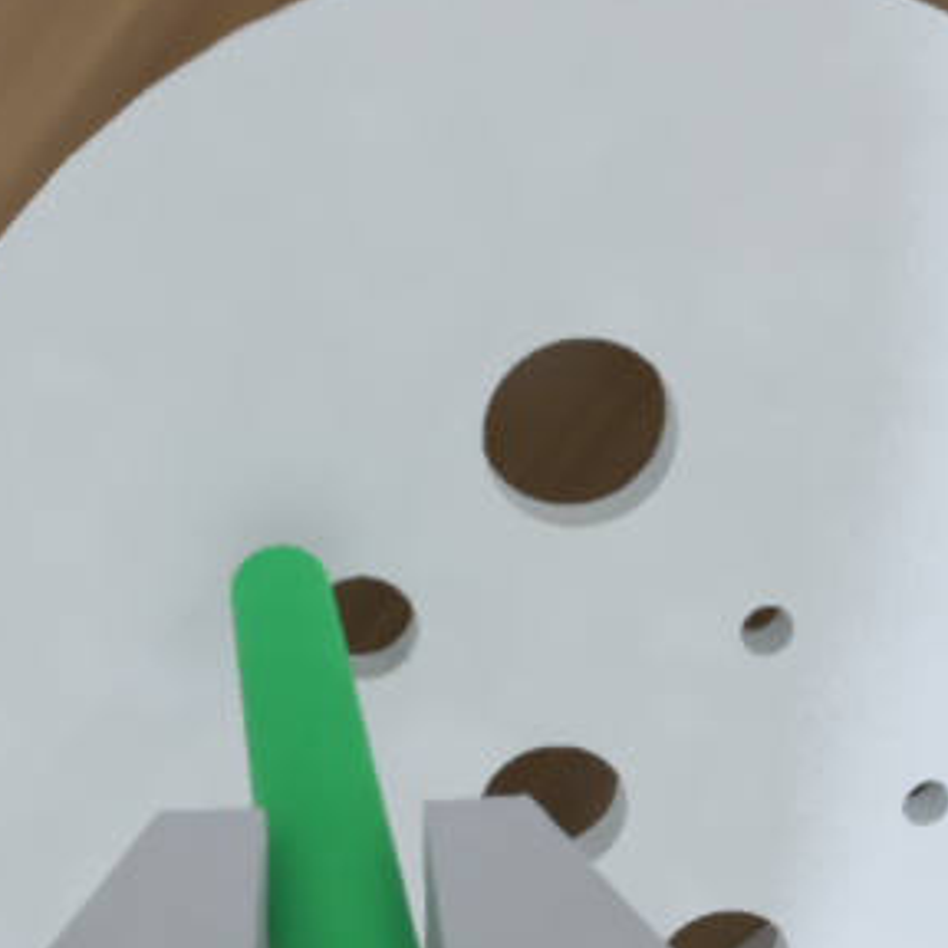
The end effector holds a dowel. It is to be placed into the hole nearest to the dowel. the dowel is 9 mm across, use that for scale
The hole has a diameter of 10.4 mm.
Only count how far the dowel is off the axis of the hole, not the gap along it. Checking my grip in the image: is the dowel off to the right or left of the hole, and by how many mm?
Left, 7.2 mm
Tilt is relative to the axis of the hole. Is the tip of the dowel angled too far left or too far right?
Too far left
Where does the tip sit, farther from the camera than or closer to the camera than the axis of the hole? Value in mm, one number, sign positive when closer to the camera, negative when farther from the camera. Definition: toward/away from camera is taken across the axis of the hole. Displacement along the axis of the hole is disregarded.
5.2
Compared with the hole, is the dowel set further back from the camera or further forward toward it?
Further forward
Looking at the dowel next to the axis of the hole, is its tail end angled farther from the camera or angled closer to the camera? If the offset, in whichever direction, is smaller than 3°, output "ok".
ok
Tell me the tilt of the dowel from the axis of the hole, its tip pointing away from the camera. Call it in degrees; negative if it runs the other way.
1
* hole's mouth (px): [361, 630]
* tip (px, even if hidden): [279, 590]
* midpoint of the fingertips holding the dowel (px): [347, 908]
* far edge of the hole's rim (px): [361, 681]
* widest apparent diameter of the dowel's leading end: 90 px
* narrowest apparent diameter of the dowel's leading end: 83 px
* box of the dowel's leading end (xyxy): [235, 548, 324, 631]
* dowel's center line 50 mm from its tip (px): [331, 880]
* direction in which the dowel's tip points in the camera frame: [-0.04, -0.28, 0.96]
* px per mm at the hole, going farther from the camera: 10.0
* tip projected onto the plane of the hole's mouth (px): [280, 579]
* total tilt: 5°
